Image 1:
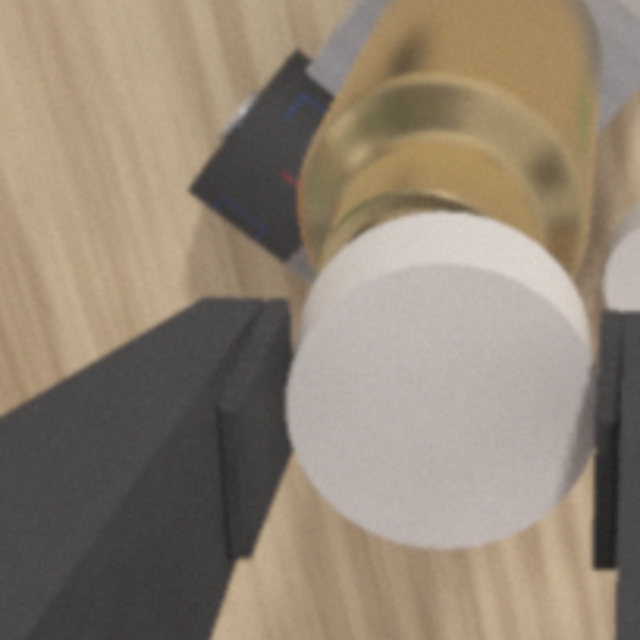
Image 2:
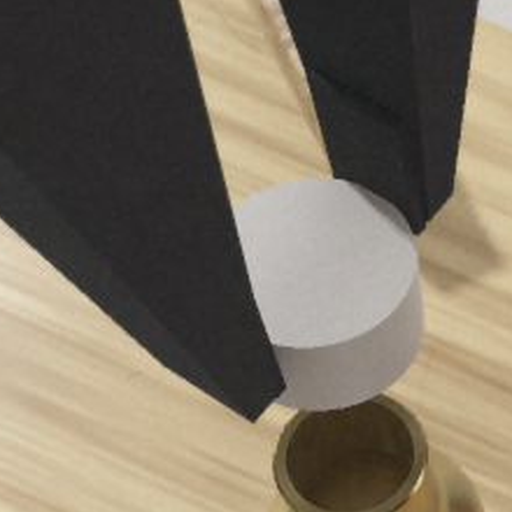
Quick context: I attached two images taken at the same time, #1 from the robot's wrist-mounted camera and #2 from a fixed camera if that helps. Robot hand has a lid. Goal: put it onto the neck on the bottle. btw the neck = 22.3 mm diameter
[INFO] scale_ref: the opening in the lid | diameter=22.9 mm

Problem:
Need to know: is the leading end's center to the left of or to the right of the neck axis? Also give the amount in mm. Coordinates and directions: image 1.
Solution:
3.7 mm right

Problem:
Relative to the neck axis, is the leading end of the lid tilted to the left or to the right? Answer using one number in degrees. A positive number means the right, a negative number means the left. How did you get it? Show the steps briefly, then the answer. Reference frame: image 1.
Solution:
Leading end at (445, 350)
10 mm back along its center line: (445, 393)
If it were straight, that would be at (434, 395)
The difference has a component of 9.8 px to the right
At about 11.45 px/mm, that's 9.8 / 11.45 = 0.9 mm
Its rear end leans asin(0.9 / 10) = 5° that way, so its leading end points to the left
So: -5

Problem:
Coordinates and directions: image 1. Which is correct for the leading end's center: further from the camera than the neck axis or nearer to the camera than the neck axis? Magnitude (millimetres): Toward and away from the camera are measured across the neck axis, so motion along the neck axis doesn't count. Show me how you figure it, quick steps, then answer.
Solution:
Image 1: leading end at (445, 350), neck at (421, 291)
Image 2: leading end at (323, 327), neck at (349, 455)
Let g be the gap along the axis, d the offset away from image 1's camera, and s the offset to the right in image 1
s ≈ 3.7 mm
In image 1 it looks 4.6 mm out along the axis: 0.38 g + 0.92 d - 0.02 s = 4.6
In image 2 it looks 17.0 mm out along the axis: 0.5 g - 0.8 d + 0.32 s = 17.0
Solving: g = 23.9 mm, d = -4.8 mm
So: 4.8 mm nearer
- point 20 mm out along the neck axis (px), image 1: (399, 367)
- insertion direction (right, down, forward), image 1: [-0.01, -0.46, 0.89]
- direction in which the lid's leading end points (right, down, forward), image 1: [-0.11, -0.44, 0.89]
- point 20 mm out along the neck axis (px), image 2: (327, 382)
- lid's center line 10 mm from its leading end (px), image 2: (314, 279)
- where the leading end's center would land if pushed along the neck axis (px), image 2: (350, 418)
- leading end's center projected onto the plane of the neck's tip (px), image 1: (467, 260)

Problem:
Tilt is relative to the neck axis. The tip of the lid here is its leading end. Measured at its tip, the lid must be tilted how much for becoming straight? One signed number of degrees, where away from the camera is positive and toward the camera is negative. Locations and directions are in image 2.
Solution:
+4°

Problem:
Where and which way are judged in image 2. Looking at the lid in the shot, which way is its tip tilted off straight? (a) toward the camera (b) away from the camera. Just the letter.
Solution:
a
